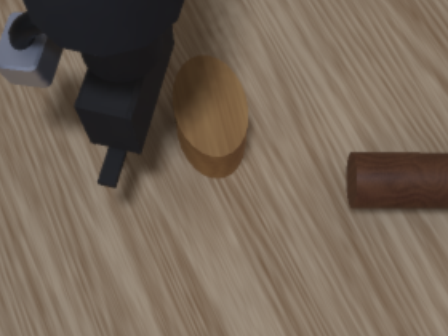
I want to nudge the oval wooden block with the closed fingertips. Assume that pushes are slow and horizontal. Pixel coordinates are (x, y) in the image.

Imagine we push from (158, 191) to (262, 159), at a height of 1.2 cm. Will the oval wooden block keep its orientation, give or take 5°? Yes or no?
No
